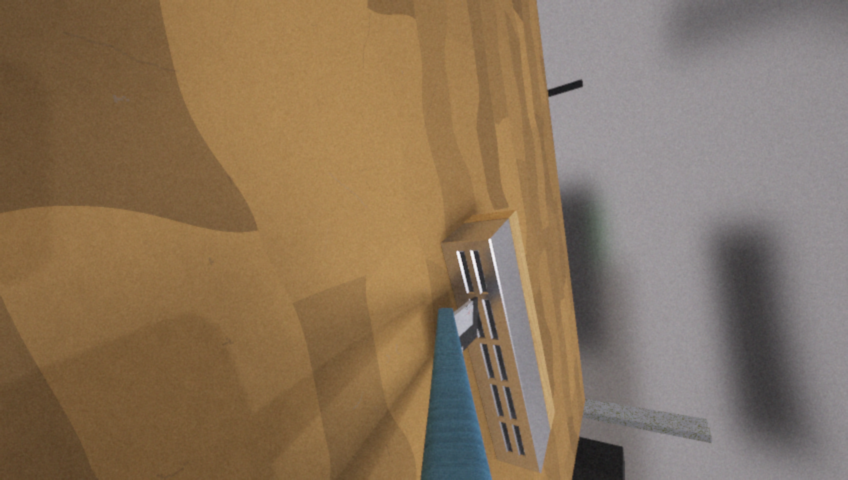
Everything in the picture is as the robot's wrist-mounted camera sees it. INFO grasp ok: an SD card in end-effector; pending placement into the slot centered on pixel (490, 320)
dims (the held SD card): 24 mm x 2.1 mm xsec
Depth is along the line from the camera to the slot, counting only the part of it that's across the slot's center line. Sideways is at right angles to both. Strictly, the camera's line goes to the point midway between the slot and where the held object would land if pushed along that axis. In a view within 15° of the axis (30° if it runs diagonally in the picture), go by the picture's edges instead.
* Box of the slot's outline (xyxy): [483, 300, 497, 338]
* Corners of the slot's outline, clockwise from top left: [483, 300], [488, 300], [497, 338], [492, 338]
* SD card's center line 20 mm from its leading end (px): [458, 332]
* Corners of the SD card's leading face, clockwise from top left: [474, 296], [478, 296], [477, 336], [474, 335]
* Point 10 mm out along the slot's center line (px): [484, 330]
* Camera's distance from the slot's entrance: 19.6 cm
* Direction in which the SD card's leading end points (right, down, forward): [0.56, -0.21, 0.80]
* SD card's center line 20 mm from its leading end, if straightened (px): [462, 338]
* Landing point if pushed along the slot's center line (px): [481, 308]
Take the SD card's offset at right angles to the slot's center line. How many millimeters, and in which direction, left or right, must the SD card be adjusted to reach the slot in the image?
7.7 mm, right
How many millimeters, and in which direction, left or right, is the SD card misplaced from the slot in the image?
7.7 mm, left
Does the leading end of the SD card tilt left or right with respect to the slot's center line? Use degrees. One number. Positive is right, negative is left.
8
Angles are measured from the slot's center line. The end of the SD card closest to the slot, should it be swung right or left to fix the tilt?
It should be swung left.
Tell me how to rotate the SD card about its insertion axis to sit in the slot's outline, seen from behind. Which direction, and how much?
Counterclockwise, 10 degrees
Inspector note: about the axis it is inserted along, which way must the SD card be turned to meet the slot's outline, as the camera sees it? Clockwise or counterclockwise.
counterclockwise
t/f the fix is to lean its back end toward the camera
false
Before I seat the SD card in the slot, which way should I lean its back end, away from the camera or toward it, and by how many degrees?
Away from the camera, by 6 degrees.
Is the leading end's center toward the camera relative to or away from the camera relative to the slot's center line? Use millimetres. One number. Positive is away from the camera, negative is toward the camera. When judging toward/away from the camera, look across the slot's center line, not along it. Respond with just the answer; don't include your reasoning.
-3.1
